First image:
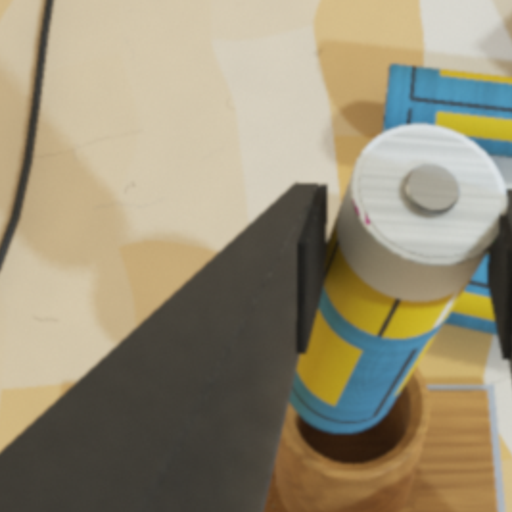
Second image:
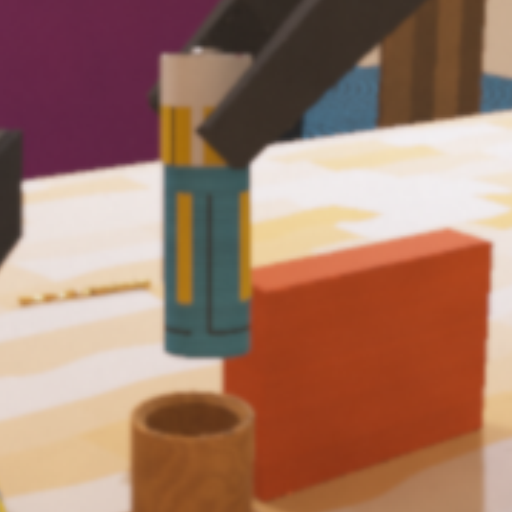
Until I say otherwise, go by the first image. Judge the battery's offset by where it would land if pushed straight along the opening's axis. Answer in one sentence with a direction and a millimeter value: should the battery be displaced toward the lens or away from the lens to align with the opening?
It should be displaced 2.4 mm away from the lens.
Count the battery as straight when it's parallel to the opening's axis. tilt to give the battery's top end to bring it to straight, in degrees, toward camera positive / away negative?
-3°
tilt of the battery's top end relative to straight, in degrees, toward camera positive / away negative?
+3°
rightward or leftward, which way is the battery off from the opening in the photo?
leftward
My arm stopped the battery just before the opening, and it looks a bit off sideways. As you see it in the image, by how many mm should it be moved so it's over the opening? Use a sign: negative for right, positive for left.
-2.9 mm
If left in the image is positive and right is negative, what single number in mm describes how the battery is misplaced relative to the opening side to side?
+2.9 mm
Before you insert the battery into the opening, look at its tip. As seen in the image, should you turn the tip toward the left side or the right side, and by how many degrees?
The right side, 8 degrees
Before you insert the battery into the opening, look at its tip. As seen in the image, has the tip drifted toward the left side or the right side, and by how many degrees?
The left side, 8 degrees
